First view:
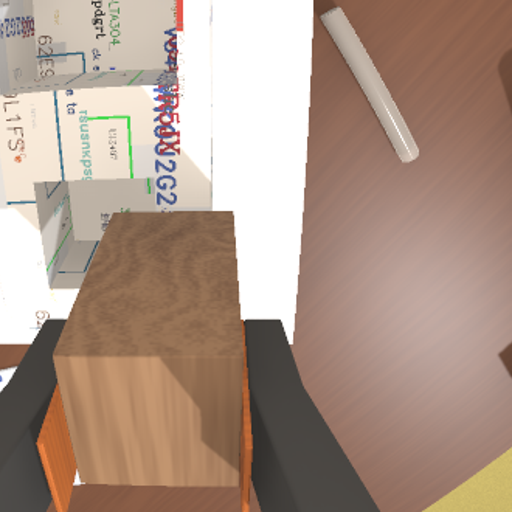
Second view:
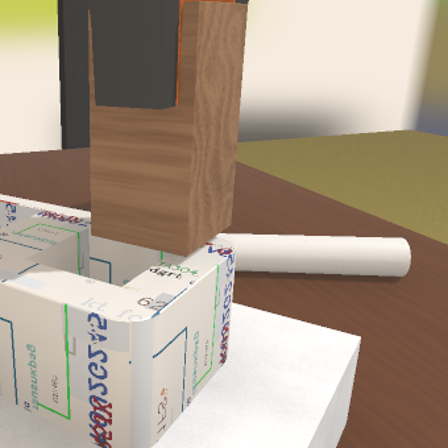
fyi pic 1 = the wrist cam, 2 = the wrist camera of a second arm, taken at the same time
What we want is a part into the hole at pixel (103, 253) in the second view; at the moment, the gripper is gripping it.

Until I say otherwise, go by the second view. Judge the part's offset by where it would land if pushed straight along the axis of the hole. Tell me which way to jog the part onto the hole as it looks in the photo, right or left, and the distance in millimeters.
Left, 18.7 millimeters

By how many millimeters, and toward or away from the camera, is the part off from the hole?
15.3 mm away from the camera.
